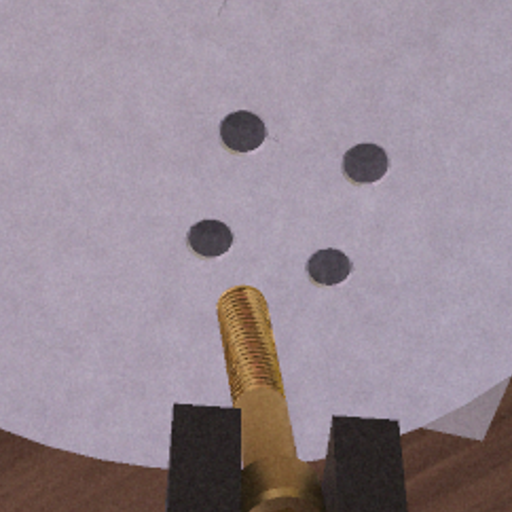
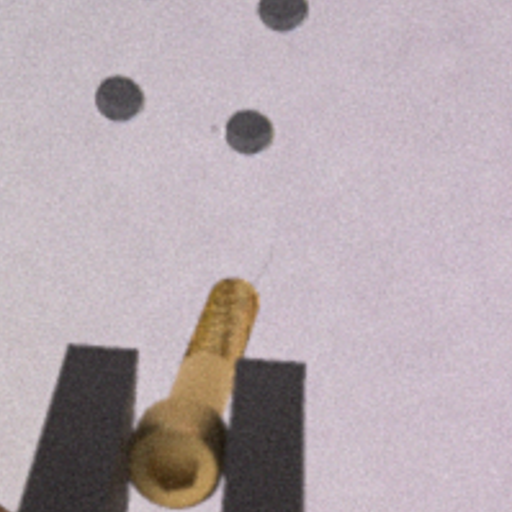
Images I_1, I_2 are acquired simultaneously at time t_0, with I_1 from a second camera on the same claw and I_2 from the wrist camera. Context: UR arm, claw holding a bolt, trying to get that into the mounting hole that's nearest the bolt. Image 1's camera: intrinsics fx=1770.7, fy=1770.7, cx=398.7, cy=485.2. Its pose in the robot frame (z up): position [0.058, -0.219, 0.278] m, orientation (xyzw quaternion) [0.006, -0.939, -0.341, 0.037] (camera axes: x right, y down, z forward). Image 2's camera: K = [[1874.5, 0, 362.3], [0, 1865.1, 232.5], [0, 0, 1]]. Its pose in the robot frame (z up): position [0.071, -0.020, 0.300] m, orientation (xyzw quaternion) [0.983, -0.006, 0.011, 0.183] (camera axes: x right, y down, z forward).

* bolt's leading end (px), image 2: (234, 300)
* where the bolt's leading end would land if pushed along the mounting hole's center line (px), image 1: (242, 107)
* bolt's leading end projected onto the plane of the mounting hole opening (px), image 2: (248, 161)
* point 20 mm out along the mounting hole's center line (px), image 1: (242, 208)
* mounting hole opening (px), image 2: (248, 133)
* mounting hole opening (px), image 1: (242, 133)
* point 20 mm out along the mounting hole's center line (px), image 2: (242, 183)

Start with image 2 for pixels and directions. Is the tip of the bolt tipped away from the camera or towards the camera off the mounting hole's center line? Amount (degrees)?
towards, 1°

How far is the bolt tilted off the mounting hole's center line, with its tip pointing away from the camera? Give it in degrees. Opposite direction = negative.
-1

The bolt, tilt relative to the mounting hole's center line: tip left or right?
right

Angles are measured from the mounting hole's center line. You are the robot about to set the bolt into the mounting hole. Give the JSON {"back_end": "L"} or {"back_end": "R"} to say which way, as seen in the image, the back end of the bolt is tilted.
{"back_end": "L"}
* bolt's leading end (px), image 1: (241, 304)
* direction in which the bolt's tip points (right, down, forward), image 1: [-0.17, -0.63, 0.75]

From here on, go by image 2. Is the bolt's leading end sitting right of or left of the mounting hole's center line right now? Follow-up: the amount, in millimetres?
right, 0.5 mm

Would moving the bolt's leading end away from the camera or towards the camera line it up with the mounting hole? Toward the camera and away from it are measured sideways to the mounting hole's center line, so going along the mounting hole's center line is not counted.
towards

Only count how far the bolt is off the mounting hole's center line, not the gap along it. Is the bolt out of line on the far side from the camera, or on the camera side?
On the far side from the camera, 4.0 mm.
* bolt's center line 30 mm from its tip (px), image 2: (190, 421)
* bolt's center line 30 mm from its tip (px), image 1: (271, 466)
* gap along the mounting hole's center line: 48.2 mm
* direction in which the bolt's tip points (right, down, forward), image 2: [0.08, -0.36, 0.93]
